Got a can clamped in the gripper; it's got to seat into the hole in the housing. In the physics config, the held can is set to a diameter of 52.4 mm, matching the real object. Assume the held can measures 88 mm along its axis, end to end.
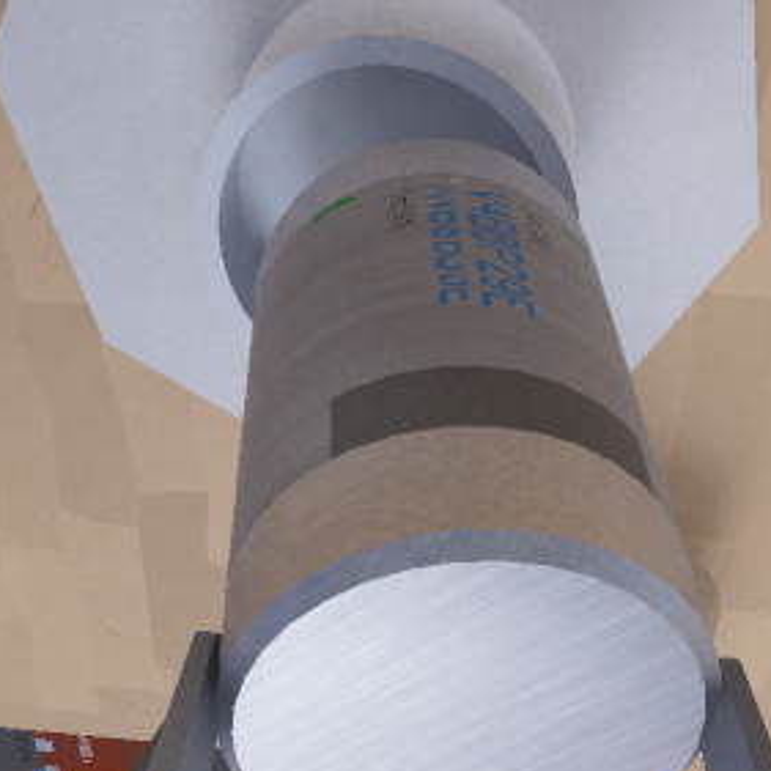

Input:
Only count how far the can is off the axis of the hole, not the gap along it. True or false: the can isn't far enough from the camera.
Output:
False
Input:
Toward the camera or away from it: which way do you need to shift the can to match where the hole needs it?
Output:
Toward
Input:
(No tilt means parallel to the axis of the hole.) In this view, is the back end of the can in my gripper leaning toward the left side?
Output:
No
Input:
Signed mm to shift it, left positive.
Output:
8.1 mm
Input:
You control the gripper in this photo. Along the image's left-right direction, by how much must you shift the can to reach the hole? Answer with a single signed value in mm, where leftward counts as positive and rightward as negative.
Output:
+8.1 mm
